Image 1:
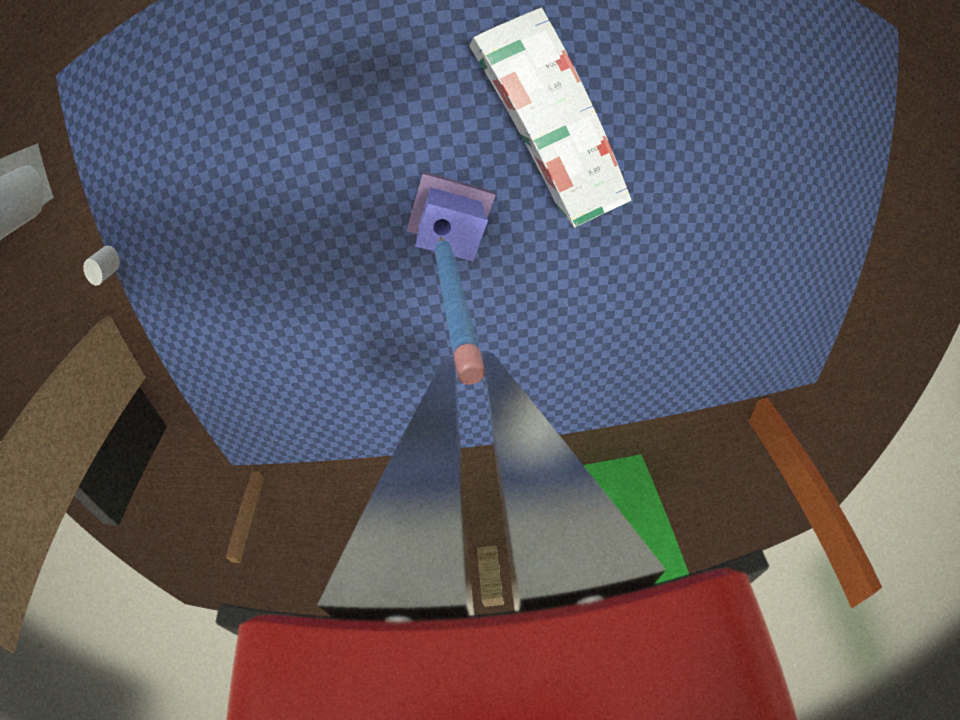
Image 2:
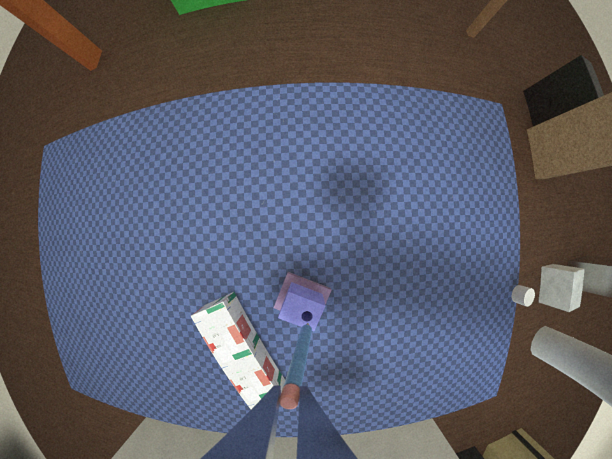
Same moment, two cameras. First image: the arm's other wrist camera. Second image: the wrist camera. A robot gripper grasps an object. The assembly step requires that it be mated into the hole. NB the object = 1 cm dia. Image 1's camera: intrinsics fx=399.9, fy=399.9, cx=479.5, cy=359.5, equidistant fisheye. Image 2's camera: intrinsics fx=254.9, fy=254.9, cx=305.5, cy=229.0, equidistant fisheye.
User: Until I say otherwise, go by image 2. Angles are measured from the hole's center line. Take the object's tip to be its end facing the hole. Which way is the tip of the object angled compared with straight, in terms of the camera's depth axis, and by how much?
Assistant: Away from the camera, 2°

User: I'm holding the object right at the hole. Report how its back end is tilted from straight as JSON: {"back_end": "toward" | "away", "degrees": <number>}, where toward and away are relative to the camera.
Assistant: {"back_end": "toward", "degrees": 2}

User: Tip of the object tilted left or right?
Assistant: Right

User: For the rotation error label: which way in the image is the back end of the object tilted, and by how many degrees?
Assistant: Left, 5°
